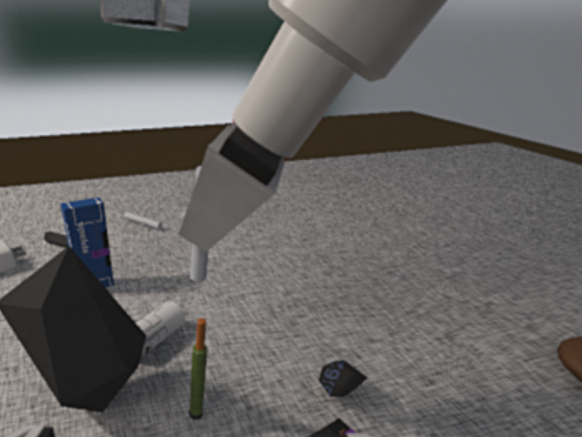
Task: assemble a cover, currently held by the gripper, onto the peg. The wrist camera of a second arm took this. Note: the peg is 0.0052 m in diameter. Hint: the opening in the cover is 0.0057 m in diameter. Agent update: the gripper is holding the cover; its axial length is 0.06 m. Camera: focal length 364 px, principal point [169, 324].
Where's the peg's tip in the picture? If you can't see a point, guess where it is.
[201, 320]
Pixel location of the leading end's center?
[198, 277]
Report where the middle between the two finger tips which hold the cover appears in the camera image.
[197, 234]
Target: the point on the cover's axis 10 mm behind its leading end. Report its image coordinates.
[199, 262]
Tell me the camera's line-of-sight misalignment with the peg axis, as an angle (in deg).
50.8
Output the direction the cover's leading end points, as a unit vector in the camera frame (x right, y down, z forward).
[-0.01, 0.78, 0.62]
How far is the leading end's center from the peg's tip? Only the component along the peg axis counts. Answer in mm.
16.3 mm
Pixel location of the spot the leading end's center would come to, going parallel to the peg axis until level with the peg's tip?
[197, 300]
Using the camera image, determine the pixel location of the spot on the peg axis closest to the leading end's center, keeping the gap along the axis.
[203, 296]
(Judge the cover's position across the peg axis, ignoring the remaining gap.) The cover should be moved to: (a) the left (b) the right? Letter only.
b
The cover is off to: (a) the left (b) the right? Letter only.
a
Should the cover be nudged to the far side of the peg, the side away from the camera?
No
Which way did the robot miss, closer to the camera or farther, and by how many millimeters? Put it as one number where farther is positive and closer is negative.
+18.5 mm
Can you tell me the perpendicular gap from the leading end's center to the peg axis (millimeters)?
18.8
